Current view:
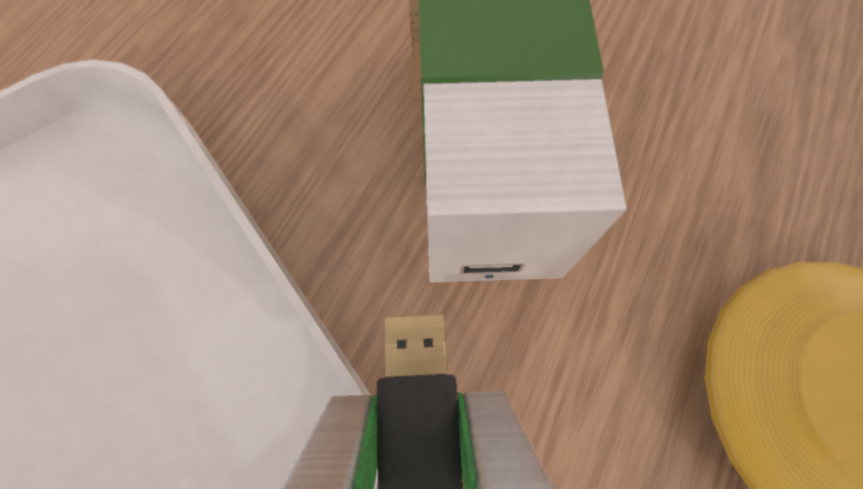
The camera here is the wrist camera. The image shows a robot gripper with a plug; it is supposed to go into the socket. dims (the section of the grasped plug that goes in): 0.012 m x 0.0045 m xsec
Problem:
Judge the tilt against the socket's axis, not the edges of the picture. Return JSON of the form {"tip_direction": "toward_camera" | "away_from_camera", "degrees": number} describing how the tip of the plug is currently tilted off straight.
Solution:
{"tip_direction": "toward_camera", "degrees": 2}
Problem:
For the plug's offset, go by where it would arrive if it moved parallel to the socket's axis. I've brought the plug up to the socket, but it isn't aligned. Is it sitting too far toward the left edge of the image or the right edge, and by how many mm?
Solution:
The left edge, 17.0 mm
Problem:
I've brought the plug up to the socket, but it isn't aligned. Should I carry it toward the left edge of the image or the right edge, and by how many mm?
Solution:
The right edge, 17.0 mm
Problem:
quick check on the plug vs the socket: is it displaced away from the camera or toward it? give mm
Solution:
toward the camera, 3.6 mm
